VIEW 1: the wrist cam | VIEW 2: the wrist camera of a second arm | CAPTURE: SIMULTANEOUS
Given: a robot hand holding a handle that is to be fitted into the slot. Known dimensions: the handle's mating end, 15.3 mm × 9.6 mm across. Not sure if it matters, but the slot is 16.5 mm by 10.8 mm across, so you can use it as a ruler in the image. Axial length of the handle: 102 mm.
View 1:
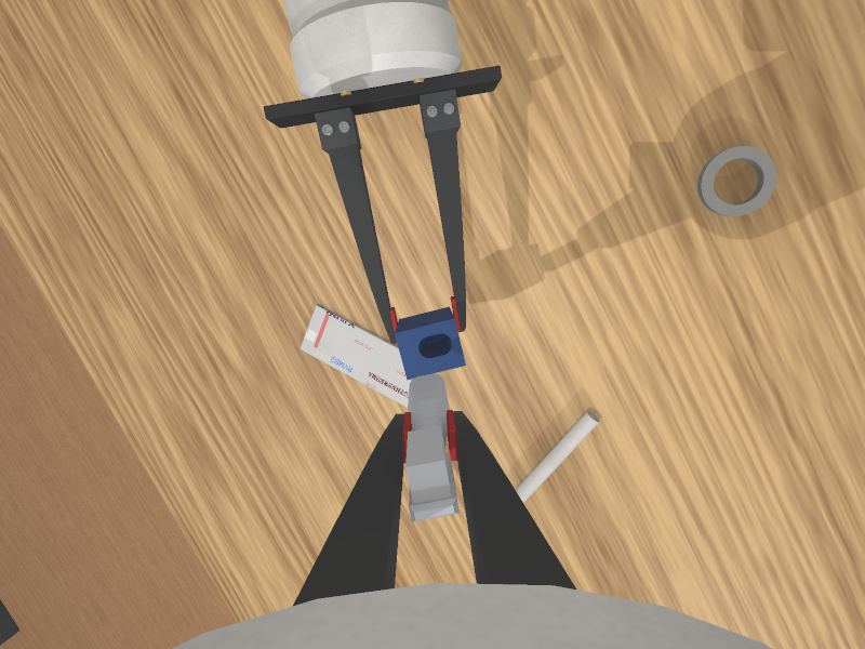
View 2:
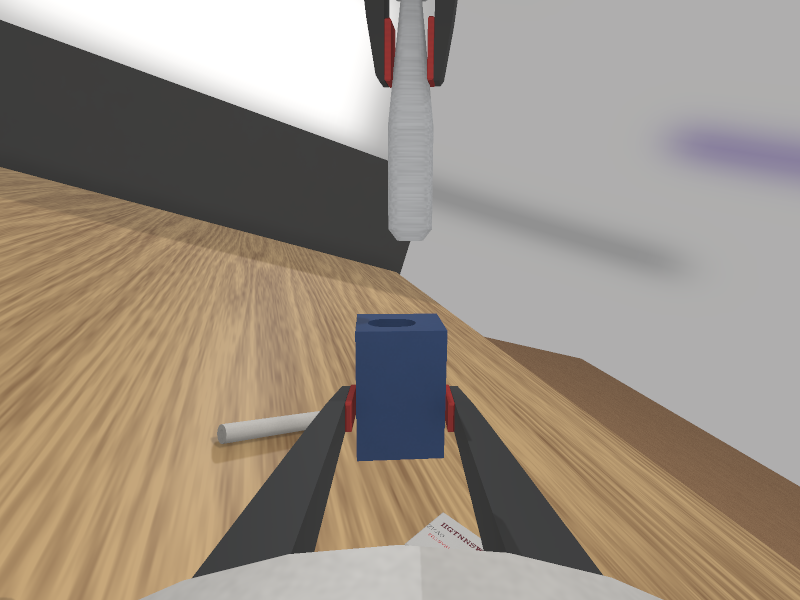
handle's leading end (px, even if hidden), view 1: (426, 383)
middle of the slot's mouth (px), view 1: (435, 346)
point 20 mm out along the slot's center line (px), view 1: (436, 355)
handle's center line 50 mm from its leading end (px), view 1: (429, 426)
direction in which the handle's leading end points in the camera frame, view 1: [-0.05, -0.17, 0.98]
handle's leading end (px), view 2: (410, 240)
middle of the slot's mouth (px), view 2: (391, 322)
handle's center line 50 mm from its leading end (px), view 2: (410, 88)
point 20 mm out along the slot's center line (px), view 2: (392, 264)
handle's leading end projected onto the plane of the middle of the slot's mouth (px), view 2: (409, 316)
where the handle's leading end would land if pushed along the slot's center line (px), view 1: (426, 367)
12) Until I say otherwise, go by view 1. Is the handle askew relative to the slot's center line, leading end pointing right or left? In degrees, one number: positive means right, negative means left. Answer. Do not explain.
0
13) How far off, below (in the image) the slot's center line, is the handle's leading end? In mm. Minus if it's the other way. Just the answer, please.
11
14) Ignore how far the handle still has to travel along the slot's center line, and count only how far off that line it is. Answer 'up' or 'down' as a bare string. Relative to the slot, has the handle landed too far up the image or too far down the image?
down
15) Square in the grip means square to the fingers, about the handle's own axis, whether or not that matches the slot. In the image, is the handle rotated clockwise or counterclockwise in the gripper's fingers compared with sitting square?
counterclockwise
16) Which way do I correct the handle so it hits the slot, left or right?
right
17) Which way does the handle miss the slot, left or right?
left
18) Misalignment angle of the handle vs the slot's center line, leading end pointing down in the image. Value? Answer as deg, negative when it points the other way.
0
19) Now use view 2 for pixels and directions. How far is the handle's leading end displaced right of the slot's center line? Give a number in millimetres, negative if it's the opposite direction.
6
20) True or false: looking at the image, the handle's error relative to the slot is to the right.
True
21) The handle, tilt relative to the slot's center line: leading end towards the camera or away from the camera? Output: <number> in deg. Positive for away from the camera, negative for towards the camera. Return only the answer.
0
